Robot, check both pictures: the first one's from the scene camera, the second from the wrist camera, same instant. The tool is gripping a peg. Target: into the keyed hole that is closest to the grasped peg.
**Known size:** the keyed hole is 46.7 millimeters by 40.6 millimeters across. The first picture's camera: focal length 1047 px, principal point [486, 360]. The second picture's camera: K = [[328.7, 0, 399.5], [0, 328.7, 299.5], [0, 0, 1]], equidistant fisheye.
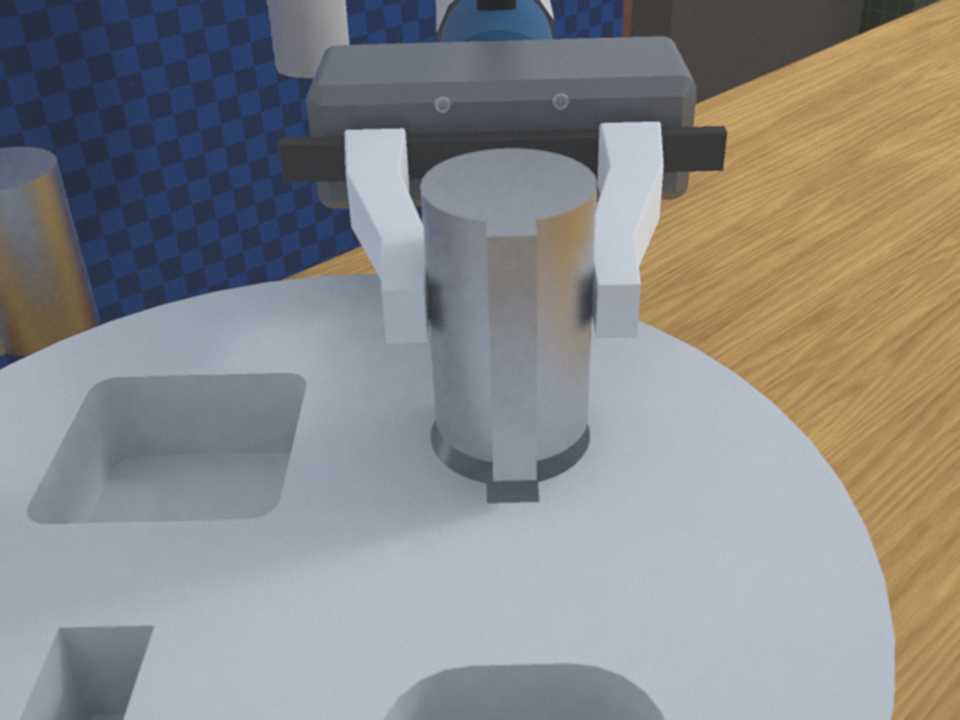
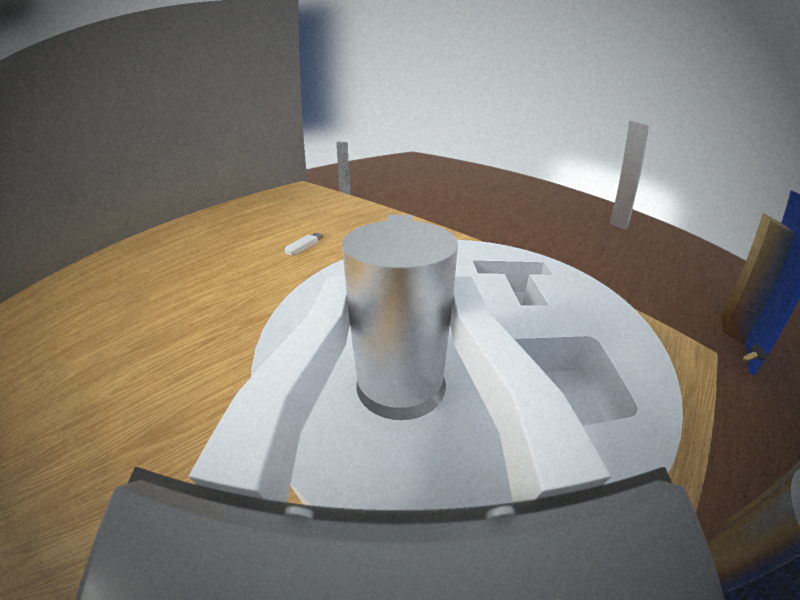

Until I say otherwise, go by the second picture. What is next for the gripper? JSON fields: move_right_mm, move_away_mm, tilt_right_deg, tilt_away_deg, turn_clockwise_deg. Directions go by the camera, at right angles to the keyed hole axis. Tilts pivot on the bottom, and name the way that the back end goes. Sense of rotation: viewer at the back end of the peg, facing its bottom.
{"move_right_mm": 0.5, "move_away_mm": -0.6, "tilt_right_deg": 0, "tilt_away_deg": 0, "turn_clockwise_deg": 0}
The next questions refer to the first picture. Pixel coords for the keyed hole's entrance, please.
[510, 433]
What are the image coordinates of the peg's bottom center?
[511, 414]
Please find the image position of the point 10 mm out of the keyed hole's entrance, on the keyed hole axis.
[509, 401]
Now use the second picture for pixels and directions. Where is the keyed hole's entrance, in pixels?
[401, 383]
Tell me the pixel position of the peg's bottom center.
[399, 373]
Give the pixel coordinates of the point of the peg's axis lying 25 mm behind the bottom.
[399, 329]
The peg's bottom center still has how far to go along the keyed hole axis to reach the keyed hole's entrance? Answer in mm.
6 mm
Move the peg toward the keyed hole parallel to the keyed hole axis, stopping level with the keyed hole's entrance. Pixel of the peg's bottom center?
[399, 382]
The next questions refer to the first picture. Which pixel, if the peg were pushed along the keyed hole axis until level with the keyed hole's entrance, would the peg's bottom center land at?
[512, 434]
